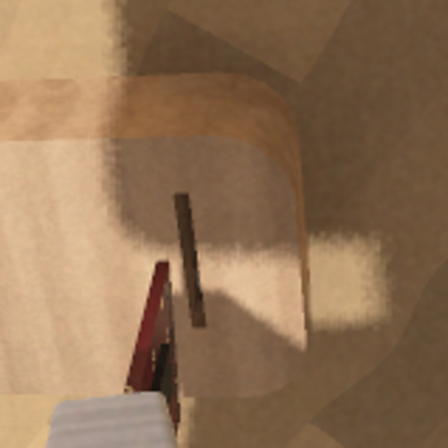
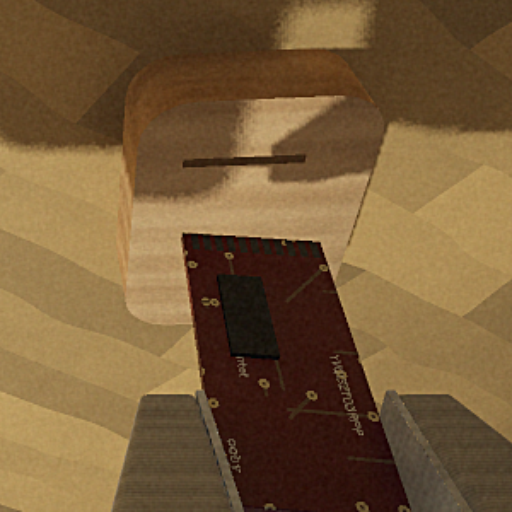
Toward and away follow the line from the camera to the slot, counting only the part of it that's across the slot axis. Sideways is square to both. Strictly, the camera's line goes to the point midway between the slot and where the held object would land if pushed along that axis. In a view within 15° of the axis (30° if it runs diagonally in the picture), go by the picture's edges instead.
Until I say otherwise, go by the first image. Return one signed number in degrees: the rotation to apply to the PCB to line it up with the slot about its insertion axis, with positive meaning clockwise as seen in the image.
-3

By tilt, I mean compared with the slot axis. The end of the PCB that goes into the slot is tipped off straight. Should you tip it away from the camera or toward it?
toward

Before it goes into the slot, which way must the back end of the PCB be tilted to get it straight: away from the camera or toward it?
The back end must be tilted 6° away from the camera.

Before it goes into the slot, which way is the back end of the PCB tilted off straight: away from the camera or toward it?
The back end is tilted 6° toward the camera.

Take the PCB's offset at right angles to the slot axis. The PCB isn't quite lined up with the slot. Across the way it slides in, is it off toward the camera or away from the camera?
toward

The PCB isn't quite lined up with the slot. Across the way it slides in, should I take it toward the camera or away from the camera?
away

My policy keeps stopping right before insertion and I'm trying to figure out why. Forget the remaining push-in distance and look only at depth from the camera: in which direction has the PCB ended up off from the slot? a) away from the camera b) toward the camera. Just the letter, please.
b

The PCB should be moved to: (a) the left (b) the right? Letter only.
b

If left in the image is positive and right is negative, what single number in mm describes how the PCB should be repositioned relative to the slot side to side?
-1.0 mm

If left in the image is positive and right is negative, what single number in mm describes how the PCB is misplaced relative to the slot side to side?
+1.0 mm
